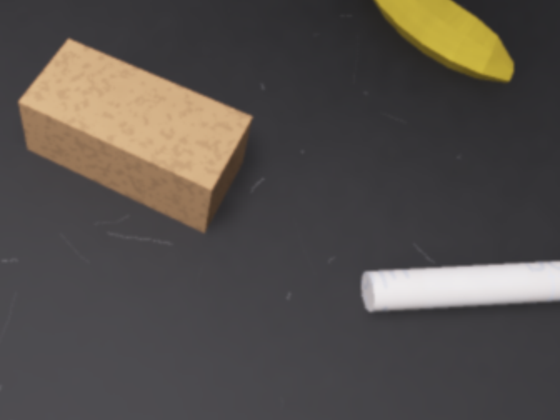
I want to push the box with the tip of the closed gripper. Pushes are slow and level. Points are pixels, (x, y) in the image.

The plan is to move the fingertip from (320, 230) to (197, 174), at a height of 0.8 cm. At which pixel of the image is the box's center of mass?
(134, 133)

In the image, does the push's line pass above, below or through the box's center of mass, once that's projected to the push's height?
Through it

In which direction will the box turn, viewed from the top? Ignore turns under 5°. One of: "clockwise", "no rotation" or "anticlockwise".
no rotation
